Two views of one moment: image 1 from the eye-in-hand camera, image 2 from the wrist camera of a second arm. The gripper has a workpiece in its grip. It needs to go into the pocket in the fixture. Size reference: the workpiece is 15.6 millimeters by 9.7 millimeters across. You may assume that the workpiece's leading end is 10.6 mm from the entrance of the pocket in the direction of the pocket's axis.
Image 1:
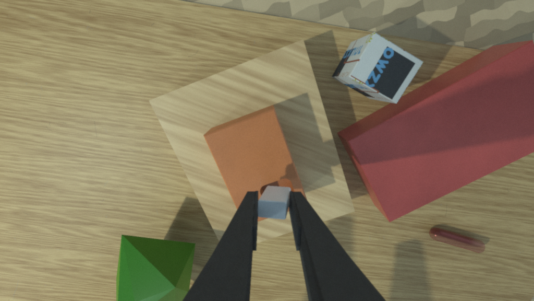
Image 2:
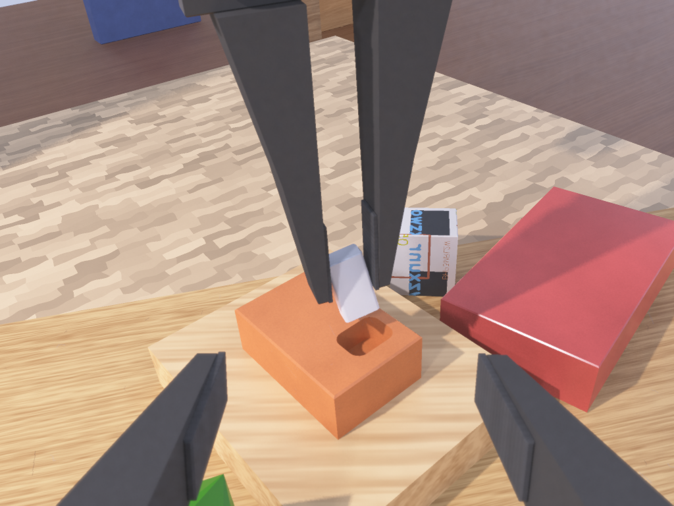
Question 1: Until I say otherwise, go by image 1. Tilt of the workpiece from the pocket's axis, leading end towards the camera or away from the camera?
away
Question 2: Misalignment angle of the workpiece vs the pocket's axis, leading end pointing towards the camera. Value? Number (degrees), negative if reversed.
-10
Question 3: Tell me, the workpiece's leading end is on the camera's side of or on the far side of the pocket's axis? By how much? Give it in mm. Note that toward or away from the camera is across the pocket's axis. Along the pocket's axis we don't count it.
4.4 mm to the camera's side
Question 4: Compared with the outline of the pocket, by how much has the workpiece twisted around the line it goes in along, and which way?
Clockwise, 21°.
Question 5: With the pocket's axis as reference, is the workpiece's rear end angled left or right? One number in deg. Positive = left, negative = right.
+9
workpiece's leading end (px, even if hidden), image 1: (278, 193)
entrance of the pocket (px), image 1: (277, 192)
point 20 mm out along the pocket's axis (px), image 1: (279, 207)
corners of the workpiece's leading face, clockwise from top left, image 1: (267, 186), (290, 187), (289, 201), (267, 199)
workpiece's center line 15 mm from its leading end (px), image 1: (275, 201)
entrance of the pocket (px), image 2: (364, 335)
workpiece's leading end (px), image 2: (359, 310)
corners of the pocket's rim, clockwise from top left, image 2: (331, 338), (370, 313), (397, 332), (357, 359)
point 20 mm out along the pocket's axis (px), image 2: (362, 300)
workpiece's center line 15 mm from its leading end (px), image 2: (350, 282)
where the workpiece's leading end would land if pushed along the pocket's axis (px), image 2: (360, 329)
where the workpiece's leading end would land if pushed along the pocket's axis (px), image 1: (277, 186)
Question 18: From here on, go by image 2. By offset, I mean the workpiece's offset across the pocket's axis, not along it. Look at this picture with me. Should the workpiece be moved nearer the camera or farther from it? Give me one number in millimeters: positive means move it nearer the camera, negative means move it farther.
+4.2 mm
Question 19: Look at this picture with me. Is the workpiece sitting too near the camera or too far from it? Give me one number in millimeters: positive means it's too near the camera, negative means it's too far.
-4.2 mm
